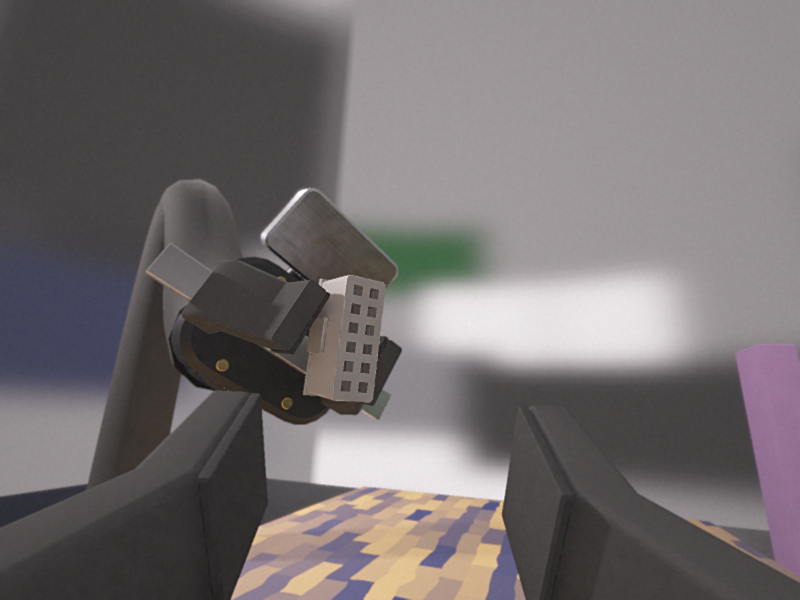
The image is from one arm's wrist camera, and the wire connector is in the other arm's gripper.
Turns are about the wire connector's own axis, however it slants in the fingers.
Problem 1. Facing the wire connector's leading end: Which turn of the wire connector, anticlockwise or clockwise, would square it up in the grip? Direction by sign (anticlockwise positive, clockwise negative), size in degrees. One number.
-25
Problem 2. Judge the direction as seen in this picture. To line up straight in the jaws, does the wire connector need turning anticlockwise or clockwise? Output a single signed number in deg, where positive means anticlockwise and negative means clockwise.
-25
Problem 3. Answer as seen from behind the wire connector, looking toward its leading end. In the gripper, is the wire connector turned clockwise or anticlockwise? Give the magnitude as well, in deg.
clockwise, 25°
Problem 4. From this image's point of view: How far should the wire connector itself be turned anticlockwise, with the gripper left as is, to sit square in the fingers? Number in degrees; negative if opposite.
-25
